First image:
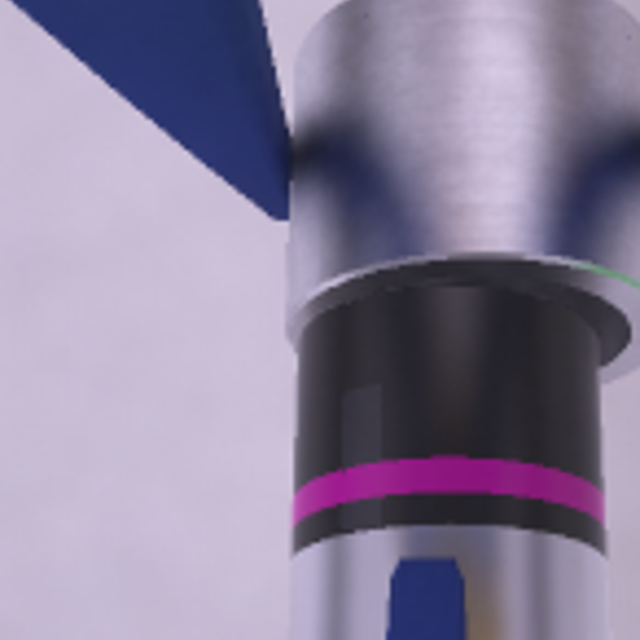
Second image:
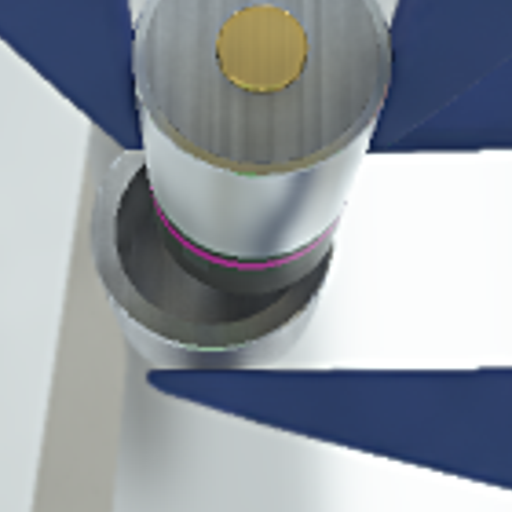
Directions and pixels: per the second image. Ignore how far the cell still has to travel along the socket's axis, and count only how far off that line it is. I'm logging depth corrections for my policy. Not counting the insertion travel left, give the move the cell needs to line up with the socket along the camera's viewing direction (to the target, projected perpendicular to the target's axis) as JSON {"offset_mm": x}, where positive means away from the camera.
{"offset_mm": -3}

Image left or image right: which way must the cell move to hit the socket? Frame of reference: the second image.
Image left

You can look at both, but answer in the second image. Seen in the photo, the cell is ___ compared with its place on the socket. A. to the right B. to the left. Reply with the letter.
A

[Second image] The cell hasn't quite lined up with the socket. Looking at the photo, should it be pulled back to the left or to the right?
It should be pulled back to the left.
